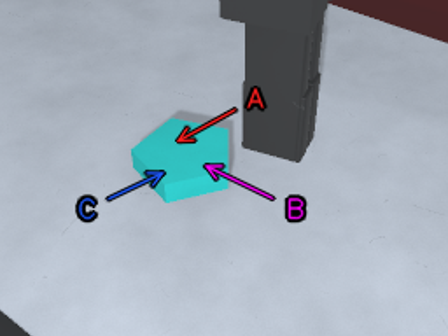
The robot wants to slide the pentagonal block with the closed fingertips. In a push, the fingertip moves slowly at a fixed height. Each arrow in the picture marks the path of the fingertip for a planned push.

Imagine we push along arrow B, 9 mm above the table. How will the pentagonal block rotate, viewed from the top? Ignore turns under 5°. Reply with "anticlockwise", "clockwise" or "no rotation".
no rotation

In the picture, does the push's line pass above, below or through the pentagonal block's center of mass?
Through it

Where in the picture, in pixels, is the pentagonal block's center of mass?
(185, 158)

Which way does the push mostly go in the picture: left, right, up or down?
left

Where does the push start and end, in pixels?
From (272, 198) to (206, 166)
